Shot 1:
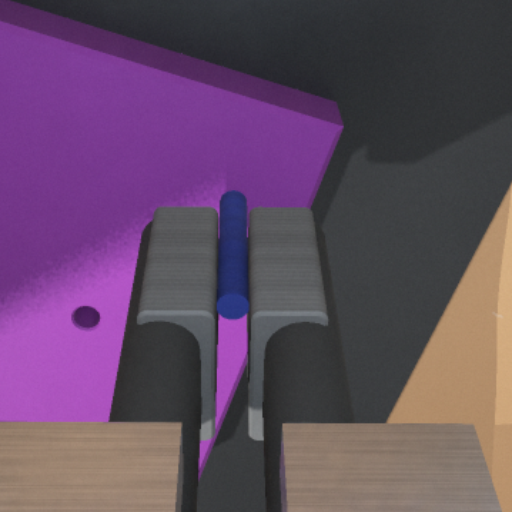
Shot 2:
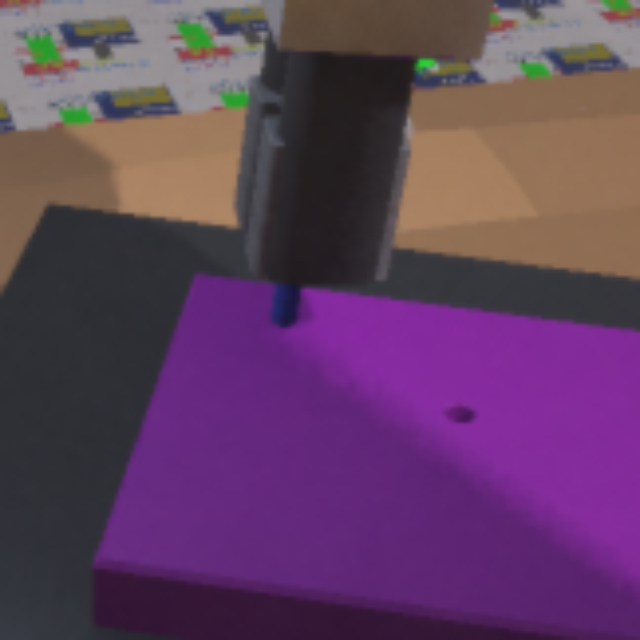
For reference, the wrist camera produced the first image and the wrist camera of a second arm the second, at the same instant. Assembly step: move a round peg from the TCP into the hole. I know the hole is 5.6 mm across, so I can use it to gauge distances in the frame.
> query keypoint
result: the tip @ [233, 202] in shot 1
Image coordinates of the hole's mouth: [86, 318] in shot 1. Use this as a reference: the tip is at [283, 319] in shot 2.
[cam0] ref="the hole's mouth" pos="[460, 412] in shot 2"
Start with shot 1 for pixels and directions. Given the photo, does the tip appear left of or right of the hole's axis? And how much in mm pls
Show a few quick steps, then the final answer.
Tip at [233, 202], hole at [86, 318]
Gap along the axis ≈ 1.2 mm
Pushed straight in, it lands at [233, 199]
Its miss has a component of 125.6 px right
Scale that way ≈ 4.97 px/mm
Offset = 125.6 / 4.97 = 25.3 mm
=> Right, 25.3 mm

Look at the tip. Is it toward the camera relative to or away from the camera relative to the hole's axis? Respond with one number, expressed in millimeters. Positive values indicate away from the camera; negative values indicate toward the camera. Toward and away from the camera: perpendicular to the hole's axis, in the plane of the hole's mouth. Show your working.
Shot 1: tip at [233, 202], hole at [86, 318]
Shot 2: tip at [283, 319], hole at [460, 412]
Let g be the gap along the axis, d the offset away from shot 1's camera, and s the offset to the right in shot 1
s ≈ 25.3 mm
In shot 1 it looks -28.0 mm out along the axis: 0.6 g + 0.8 d - 0.1 s = -28.0
In shot 2 it looks -36.4 mm across the axis (right is positive): 0.99 d - 0.15 s = -36.4
Solving: g = 1.5 mm, d = -32.9 mm
=> -32.9

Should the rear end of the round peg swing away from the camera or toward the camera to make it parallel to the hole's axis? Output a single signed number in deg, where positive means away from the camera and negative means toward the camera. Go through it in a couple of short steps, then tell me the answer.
If it were straight, the round peg would be seen about 27° from end-on
It's seen about 31° from end-on
Its rear end leans 31 - 27 = 4° away from the camera, so its tip points toward the camera
=> -4
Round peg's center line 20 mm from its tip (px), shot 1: [233, 262]
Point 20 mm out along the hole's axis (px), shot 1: [69, 380]
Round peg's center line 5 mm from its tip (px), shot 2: [286, 298]
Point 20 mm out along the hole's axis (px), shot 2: [472, 323]
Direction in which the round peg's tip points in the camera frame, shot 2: [-0.11, 0.82, 0.56]
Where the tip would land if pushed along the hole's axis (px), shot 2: [283, 324]
